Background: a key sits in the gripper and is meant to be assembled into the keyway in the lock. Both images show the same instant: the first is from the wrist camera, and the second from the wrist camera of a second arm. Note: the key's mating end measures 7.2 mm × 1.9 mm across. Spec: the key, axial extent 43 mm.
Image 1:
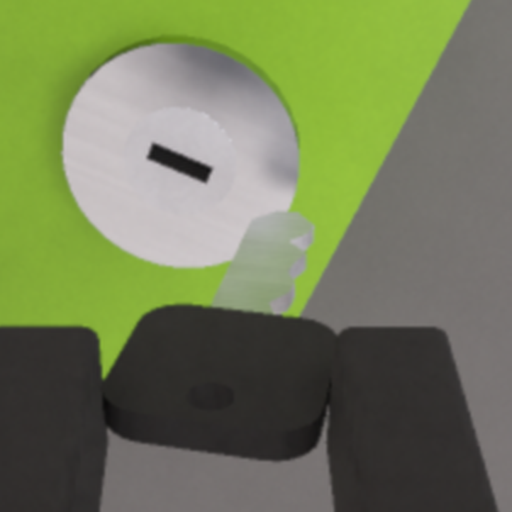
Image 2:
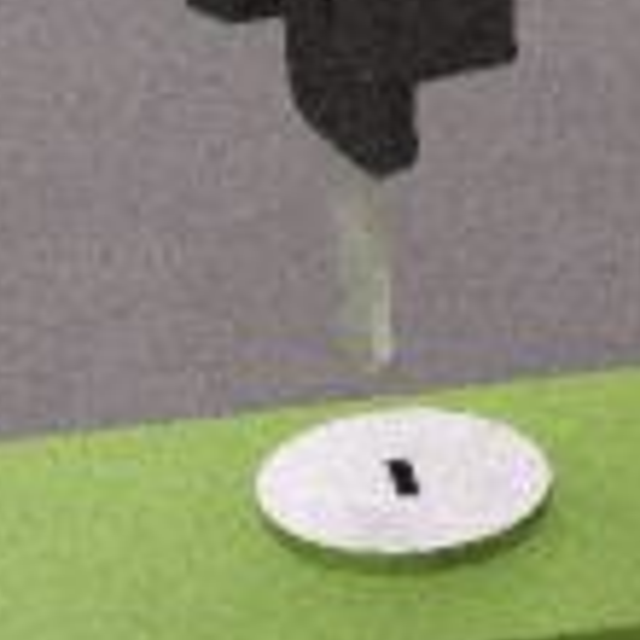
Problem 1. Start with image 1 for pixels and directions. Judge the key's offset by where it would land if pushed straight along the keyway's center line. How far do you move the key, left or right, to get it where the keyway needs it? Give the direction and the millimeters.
13.4 mm left

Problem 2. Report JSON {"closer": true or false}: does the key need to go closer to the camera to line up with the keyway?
{"closer": true}

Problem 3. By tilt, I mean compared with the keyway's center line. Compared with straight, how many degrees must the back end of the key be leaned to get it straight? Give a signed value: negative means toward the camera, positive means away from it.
+2°

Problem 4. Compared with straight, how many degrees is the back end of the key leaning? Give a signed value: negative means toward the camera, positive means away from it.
-2°

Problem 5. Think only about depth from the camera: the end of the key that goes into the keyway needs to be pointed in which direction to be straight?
Toward the camera

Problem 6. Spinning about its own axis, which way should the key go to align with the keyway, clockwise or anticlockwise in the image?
It should go clockwise.

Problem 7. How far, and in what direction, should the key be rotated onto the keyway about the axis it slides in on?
22 degrees clockwise

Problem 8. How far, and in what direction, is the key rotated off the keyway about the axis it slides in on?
22 degrees counterclockwise

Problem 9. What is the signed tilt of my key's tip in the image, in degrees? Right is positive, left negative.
7°
